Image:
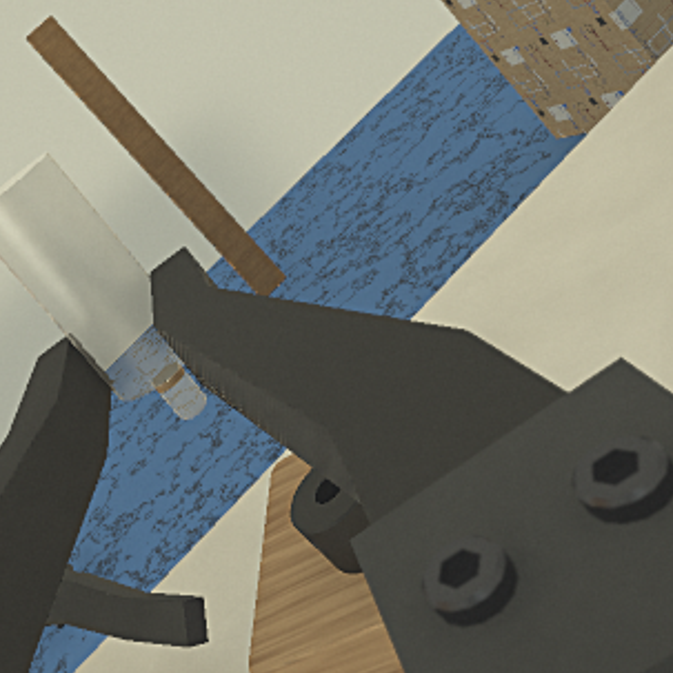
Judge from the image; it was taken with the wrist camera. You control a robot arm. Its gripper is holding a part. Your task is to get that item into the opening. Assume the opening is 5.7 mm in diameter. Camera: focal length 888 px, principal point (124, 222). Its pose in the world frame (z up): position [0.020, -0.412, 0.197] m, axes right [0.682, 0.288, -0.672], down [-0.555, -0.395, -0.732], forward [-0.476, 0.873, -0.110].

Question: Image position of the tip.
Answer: (195, 409)

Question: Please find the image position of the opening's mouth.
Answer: (328, 488)

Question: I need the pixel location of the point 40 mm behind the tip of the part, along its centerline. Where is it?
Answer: (34, 218)

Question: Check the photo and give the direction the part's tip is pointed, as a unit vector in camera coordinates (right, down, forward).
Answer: [0.62, 0.76, 0.17]

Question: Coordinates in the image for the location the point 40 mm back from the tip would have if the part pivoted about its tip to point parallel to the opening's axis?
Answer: (15, 236)

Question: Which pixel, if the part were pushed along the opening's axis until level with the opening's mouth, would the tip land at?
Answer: (297, 507)

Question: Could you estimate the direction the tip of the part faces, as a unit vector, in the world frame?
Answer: [-0.08, 0.03, -1.00]

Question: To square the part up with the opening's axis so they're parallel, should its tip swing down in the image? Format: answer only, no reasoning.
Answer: No

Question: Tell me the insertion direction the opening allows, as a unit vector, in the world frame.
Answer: [0.00, 0.09, -1.00]

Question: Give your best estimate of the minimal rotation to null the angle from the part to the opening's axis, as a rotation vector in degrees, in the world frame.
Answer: [4, -5, 0]

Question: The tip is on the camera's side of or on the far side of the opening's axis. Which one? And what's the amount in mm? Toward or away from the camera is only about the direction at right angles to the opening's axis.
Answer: Far side, 3.0 mm

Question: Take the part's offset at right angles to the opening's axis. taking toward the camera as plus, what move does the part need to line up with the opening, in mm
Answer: +3.0 mm
